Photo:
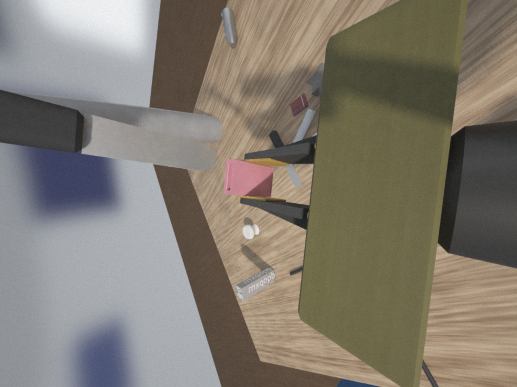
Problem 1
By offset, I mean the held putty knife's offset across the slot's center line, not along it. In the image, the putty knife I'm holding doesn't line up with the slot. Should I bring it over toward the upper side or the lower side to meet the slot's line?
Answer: lower
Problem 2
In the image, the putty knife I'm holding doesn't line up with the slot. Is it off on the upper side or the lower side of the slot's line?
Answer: upper
